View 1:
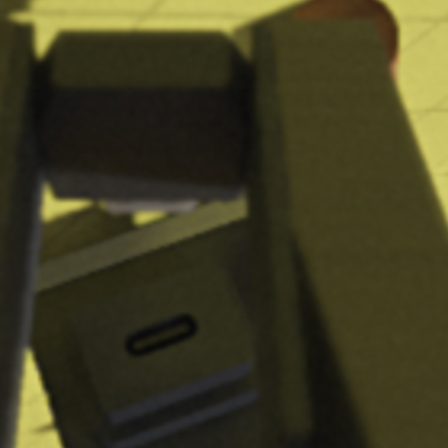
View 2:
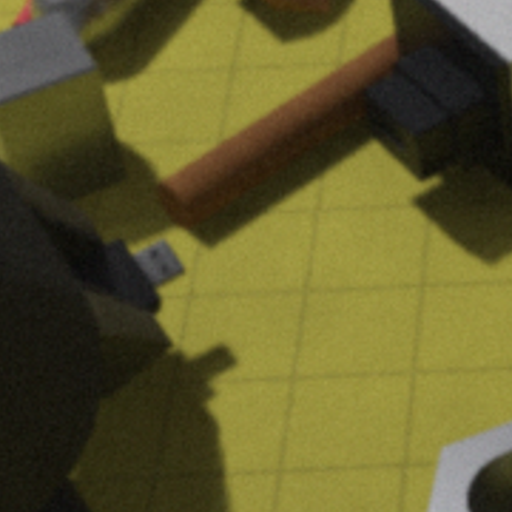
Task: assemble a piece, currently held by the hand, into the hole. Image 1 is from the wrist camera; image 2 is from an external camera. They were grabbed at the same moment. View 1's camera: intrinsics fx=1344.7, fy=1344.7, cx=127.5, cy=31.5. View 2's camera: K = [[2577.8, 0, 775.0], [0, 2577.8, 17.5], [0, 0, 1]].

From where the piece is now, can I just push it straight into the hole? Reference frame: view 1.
Not yet. Turn the piece 21° counterclockwise, as seen from its rear end. Move the piece 0.7 mm down in the image. Then guide it straight in.

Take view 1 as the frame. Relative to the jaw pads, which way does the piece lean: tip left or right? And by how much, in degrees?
0°

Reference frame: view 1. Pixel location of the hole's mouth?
(161, 335)

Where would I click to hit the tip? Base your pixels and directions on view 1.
(147, 199)

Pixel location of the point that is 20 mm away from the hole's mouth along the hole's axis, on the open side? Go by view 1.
(158, 291)

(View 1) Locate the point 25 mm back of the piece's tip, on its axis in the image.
(142, 79)

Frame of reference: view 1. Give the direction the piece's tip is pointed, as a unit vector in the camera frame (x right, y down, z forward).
[0.03, 0.44, 0.90]

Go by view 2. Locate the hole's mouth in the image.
(392, 136)

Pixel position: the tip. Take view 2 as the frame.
(175, 256)

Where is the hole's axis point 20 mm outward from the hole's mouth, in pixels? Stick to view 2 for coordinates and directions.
(303, 183)

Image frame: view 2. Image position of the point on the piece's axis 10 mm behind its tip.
(126, 281)

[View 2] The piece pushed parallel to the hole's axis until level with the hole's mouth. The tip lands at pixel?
(393, 140)

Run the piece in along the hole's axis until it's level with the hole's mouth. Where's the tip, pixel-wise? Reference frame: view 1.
(157, 329)
